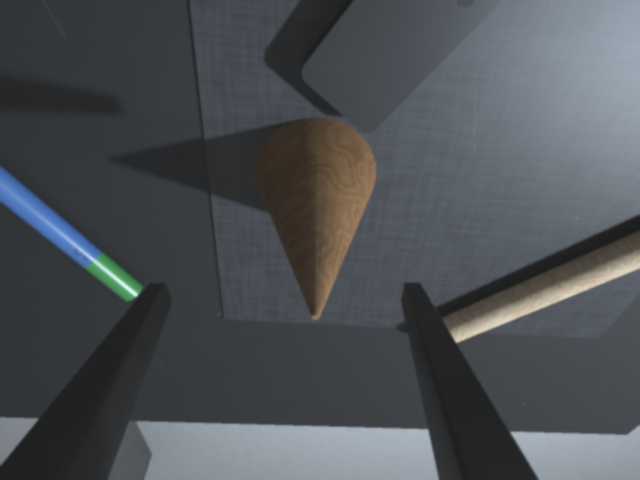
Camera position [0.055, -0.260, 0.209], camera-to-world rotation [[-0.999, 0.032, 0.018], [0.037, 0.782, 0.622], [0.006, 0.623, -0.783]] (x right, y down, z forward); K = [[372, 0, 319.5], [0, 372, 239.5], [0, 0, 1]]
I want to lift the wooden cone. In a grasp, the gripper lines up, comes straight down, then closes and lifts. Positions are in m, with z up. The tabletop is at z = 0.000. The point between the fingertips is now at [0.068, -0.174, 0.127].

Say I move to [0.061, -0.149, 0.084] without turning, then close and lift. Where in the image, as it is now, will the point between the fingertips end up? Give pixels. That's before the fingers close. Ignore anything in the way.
[314, 259]

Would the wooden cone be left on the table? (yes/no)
no
